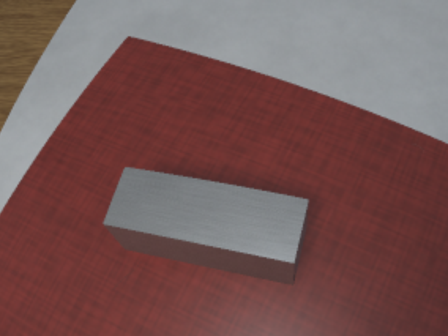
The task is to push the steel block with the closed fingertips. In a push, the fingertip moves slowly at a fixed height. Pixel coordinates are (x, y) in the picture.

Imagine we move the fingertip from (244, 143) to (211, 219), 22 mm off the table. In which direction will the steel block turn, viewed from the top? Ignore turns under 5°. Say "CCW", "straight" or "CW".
straight

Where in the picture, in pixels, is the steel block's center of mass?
(208, 225)

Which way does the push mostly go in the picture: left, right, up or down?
down
